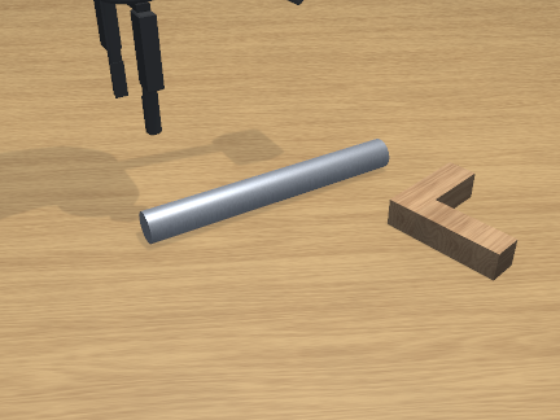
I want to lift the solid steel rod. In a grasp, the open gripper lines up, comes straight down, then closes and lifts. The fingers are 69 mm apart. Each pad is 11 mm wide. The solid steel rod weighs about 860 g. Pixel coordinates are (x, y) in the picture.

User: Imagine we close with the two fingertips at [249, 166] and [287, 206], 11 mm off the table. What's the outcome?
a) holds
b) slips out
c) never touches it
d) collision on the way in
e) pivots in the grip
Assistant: a
